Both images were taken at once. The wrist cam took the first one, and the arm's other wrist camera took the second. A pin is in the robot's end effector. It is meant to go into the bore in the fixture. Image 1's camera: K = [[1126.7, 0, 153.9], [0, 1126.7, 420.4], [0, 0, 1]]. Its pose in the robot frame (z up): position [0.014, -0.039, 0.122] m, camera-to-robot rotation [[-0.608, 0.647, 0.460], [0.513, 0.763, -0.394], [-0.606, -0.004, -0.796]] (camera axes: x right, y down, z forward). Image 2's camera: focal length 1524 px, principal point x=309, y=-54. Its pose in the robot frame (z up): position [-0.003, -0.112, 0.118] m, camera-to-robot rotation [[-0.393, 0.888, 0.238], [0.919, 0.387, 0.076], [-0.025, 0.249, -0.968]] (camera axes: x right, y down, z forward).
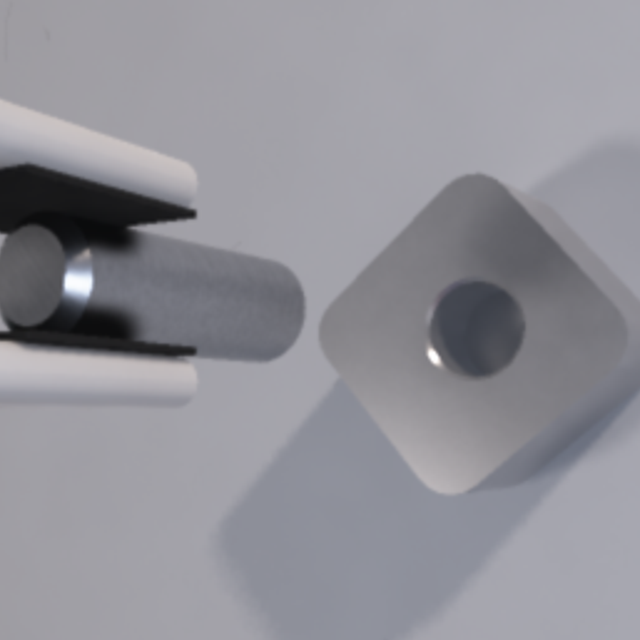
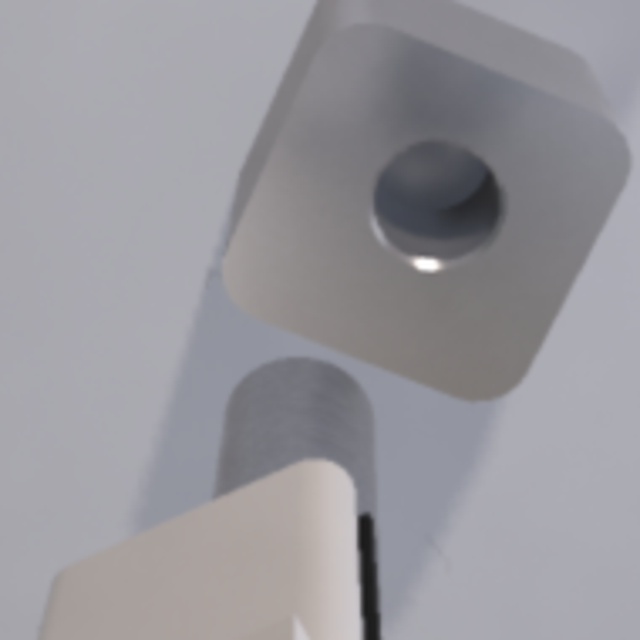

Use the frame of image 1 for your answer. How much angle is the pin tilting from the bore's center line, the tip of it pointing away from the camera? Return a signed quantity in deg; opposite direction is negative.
0
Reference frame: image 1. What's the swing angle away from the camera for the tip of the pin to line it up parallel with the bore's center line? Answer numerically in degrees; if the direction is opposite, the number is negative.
0
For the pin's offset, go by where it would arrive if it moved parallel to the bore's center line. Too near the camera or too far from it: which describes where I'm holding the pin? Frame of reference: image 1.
Too far from it.
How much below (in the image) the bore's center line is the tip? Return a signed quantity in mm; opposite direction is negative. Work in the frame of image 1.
1.9
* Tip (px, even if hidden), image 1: x=267, y=312
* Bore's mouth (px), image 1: x=473, y=329
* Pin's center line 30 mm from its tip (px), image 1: x=88, y=284
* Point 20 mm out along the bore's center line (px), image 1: x=402, y=316
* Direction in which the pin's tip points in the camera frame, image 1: [0.61, 0.00, 0.80]
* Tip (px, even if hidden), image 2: x=299, y=414
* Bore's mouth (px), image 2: x=437, y=205
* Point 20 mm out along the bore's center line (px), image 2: x=451, y=310
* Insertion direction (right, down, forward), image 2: [0.02, -0.25, 0.97]
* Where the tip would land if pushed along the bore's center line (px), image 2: x=308, y=255
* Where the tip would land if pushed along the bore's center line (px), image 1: x=377, y=329
